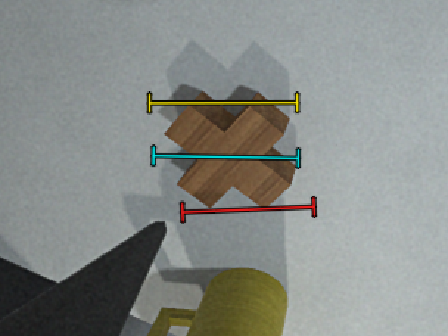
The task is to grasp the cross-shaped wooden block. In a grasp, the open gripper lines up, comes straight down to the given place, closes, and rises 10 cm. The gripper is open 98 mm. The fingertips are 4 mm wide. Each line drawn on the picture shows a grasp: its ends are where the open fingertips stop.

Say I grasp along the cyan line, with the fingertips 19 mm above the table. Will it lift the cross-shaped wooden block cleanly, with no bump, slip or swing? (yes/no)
yes
